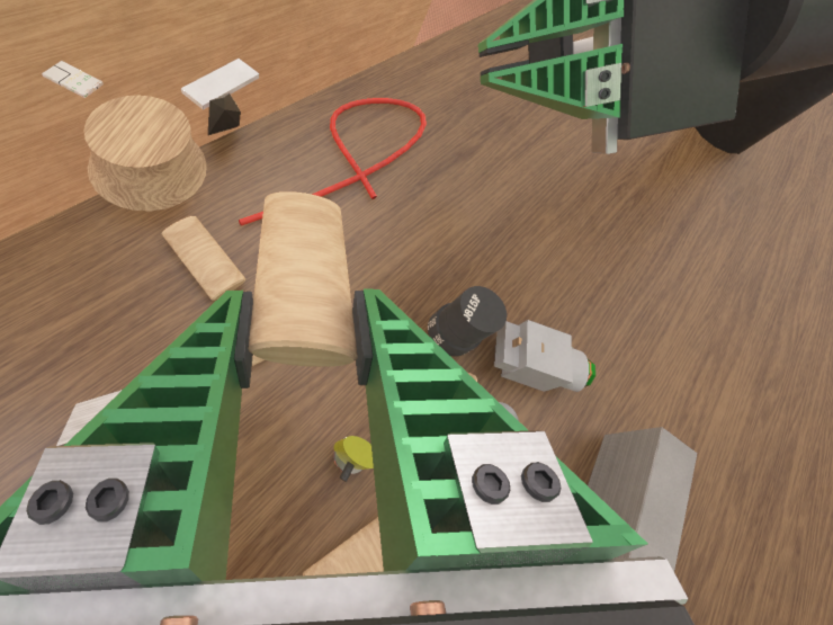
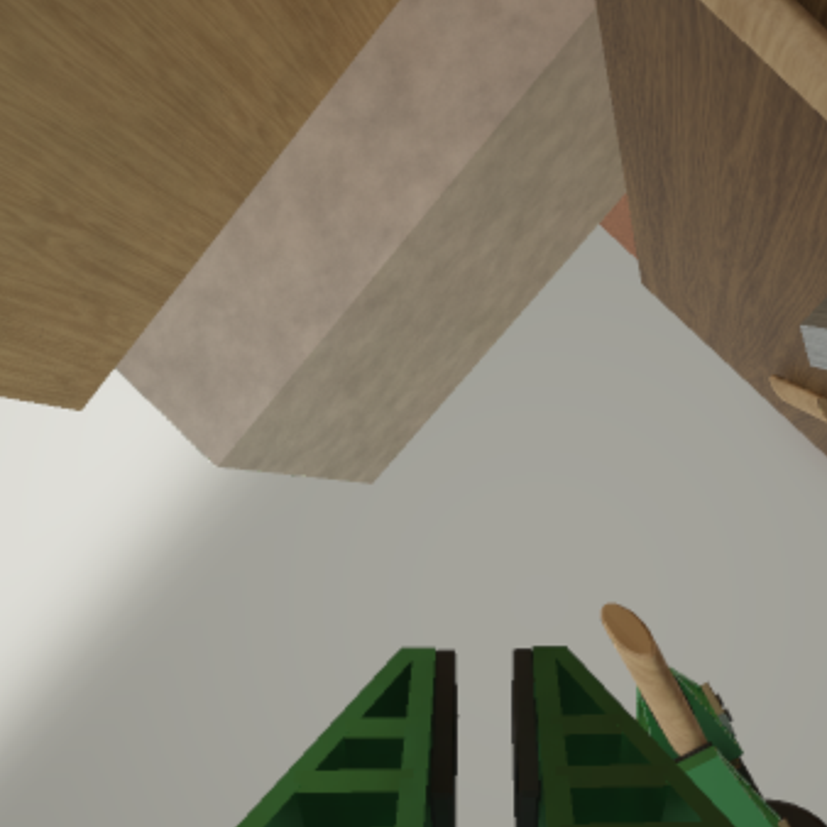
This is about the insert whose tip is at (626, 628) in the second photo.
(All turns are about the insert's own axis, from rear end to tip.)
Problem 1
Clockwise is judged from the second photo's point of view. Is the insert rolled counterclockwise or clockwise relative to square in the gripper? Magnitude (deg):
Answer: counterclockwise, 11 degrees
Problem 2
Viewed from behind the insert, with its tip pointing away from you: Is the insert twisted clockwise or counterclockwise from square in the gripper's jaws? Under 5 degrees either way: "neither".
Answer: clockwise
